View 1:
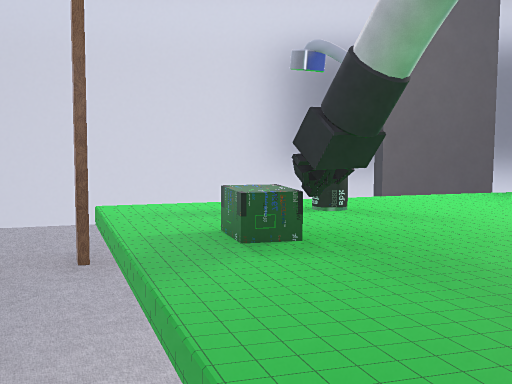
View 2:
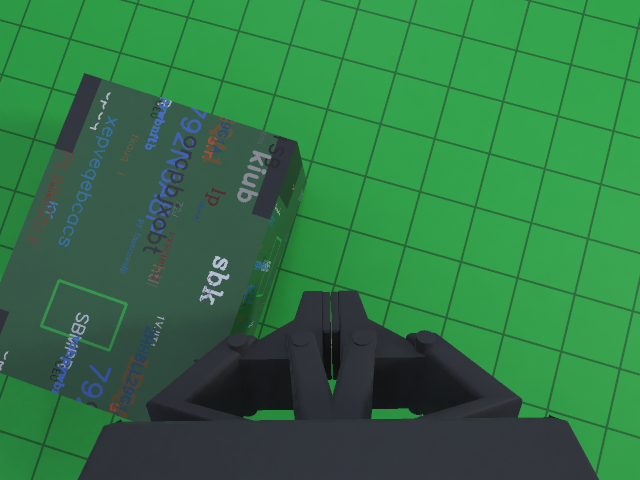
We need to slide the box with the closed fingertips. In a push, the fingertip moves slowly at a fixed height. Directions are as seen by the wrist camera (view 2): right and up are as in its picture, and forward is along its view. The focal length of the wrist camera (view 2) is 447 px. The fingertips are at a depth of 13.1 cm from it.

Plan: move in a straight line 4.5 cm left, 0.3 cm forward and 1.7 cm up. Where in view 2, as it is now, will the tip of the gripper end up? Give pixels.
[181, 258]

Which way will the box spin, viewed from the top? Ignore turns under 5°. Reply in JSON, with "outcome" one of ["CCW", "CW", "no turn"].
{"outcome": "no turn"}

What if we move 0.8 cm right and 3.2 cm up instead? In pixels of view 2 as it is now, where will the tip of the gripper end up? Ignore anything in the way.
[356, 206]

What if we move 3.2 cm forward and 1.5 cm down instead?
[328, 341]

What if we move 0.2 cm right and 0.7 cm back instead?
[337, 319]

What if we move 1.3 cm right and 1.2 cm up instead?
[376, 273]

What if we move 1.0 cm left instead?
[297, 315]

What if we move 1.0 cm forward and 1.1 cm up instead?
[330, 276]

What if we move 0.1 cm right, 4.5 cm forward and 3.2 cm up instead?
[331, 215]
